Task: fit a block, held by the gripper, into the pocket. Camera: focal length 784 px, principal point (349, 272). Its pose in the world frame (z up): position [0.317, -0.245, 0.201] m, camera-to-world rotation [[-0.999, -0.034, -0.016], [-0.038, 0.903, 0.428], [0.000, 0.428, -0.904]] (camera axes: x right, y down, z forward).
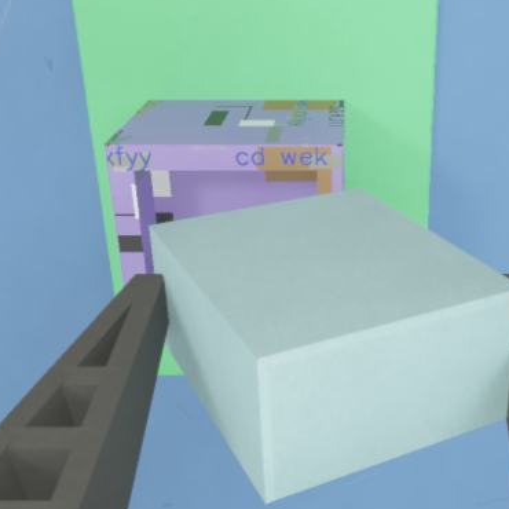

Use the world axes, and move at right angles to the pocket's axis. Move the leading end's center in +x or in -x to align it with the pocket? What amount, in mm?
12.3 mm +x
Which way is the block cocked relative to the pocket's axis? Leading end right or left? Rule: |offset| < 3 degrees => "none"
Left
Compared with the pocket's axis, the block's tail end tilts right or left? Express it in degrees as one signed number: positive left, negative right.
-27
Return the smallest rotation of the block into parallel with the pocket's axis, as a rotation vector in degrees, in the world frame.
[-1, 28, 0]
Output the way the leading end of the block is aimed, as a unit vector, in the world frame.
[0.47, 0.01, -0.88]
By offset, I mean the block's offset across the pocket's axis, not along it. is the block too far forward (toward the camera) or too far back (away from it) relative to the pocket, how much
too far forward, 17.6 mm
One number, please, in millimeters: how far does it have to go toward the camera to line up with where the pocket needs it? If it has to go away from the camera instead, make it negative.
-17.6 mm
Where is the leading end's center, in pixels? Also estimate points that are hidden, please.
(261, 260)
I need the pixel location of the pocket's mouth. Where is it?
(228, 223)
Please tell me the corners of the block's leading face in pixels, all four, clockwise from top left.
(153, 227), (352, 191), (352, 287), (165, 332)
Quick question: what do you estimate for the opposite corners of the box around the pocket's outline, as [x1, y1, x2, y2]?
[133, 170, 318, 273]
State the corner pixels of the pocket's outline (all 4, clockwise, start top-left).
(133, 170), (317, 170), (318, 273), (145, 273)
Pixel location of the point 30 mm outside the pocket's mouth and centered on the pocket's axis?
(206, 285)
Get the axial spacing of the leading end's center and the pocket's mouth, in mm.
50.1
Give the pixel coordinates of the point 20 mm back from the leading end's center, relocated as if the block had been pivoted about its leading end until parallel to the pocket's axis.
(245, 325)
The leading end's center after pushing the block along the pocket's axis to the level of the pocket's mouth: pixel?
(285, 160)
